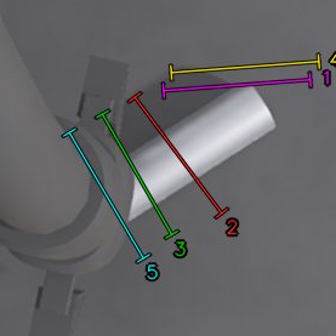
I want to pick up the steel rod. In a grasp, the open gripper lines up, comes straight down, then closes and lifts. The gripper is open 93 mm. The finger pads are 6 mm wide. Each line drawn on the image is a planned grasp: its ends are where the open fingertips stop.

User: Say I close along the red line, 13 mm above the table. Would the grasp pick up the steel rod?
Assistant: Yes
